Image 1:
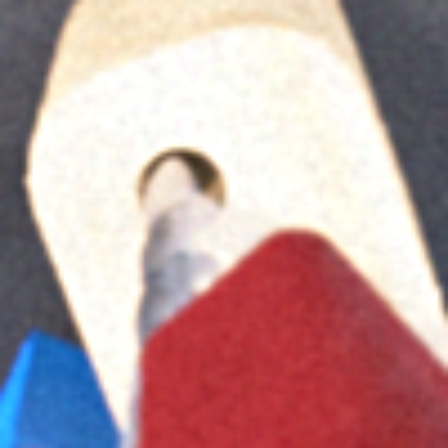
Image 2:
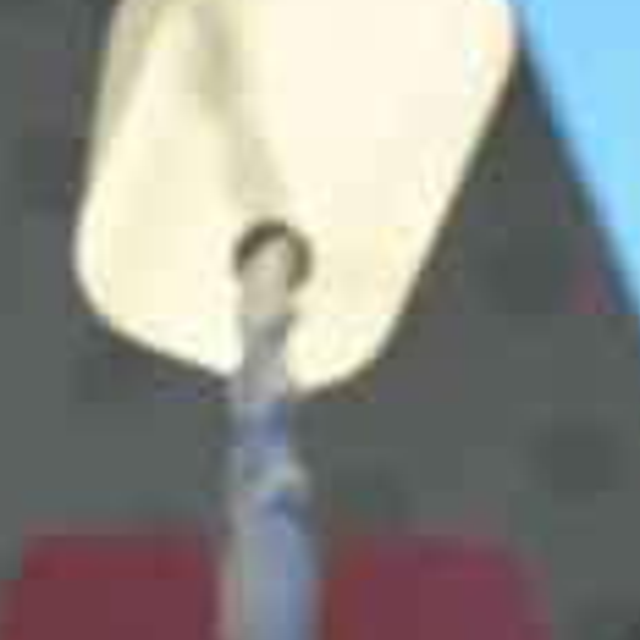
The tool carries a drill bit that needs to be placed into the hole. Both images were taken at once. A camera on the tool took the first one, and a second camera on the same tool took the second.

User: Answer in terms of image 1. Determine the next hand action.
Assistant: It's lined up and straight, so push it straight in.

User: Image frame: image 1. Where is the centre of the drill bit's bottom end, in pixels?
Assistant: [181, 195]

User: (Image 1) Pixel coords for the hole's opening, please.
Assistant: [181, 190]

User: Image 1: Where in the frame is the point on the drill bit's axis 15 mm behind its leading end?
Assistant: [179, 264]

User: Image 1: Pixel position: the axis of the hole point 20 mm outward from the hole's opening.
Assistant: [178, 285]

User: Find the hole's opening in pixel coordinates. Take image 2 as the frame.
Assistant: [272, 260]

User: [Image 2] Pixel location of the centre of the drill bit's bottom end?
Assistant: [271, 266]

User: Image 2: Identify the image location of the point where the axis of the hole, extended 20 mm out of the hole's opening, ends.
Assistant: [270, 404]

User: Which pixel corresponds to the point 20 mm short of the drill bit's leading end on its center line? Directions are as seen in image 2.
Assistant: [270, 412]

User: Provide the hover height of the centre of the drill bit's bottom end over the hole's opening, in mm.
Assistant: 1.0 mm

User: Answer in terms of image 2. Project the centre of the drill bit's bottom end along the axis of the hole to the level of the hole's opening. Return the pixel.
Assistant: [272, 260]

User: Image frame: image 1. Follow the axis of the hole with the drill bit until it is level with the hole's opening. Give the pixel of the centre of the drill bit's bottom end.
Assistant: [182, 190]
